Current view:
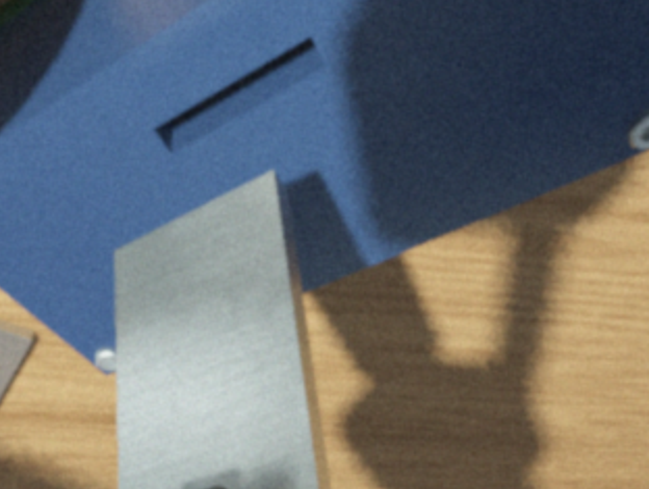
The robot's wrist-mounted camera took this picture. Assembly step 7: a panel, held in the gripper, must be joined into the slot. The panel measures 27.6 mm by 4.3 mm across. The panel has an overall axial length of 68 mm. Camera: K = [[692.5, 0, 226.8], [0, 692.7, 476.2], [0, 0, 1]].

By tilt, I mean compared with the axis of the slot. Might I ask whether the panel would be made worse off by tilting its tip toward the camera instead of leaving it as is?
Yes
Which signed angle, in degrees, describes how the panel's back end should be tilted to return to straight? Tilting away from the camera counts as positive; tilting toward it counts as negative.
-6°
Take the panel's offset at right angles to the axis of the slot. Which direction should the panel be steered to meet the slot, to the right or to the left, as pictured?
It should be steered to the right.
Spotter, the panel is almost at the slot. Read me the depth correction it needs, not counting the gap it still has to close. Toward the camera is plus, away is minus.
+3.8 mm
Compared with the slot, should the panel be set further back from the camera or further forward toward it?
Further forward
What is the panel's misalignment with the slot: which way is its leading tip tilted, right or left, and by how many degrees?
Left, 3 degrees
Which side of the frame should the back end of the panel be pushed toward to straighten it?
Left
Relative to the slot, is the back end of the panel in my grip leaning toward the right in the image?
Yes
